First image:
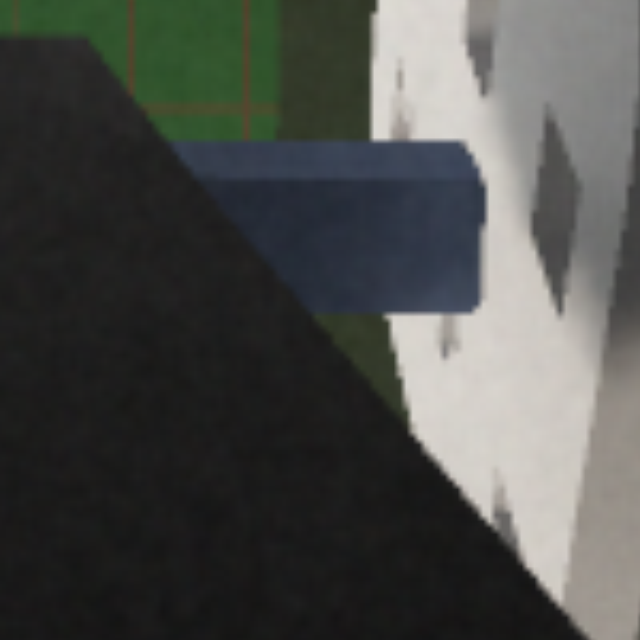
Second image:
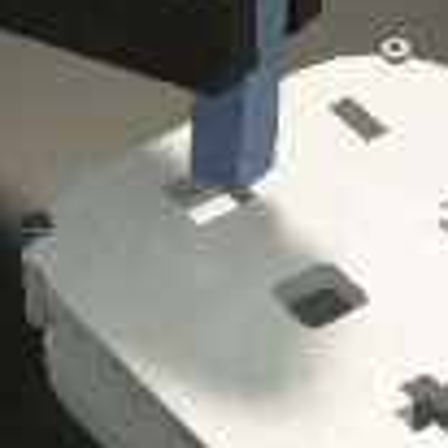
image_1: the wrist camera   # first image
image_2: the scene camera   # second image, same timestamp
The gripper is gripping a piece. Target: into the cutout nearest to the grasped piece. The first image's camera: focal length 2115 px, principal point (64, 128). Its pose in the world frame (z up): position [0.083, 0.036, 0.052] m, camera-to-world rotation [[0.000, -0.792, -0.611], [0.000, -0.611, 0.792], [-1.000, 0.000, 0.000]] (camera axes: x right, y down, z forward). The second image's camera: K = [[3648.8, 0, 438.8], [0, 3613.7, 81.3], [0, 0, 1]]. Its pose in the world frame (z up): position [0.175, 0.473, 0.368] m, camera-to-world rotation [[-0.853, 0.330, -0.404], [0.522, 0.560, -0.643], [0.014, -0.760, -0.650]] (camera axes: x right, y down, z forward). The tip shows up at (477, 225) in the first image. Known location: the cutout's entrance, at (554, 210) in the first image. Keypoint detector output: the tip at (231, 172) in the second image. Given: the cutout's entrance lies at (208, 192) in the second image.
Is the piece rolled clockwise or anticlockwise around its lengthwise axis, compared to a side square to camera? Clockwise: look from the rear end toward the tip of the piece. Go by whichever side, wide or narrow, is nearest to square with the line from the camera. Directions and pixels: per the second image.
Clockwise

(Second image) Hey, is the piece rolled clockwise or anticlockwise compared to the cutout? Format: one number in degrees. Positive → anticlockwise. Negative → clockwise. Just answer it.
16

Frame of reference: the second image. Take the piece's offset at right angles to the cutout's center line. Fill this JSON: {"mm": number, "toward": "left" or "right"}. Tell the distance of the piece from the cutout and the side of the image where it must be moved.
{"mm": 3, "toward": "left"}

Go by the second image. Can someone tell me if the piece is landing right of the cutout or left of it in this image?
It's landing right of it.
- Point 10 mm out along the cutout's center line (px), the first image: (390, 210)
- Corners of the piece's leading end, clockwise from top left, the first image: (472, 152), (486, 185), (482, 300), (468, 262)
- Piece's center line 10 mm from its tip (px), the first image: (316, 224)
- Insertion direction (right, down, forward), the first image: [1.00, 0.00, 0.00]
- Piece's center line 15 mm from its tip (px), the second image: (236, 93)
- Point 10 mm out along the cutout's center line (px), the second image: (207, 139)
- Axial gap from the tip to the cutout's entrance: 4 mm
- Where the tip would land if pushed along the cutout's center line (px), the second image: (232, 193)
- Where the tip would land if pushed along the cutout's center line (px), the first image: (542, 225)

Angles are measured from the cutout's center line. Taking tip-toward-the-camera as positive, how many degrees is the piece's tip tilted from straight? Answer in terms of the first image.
4 degrees

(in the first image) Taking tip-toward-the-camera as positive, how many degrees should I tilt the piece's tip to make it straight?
-4 degrees
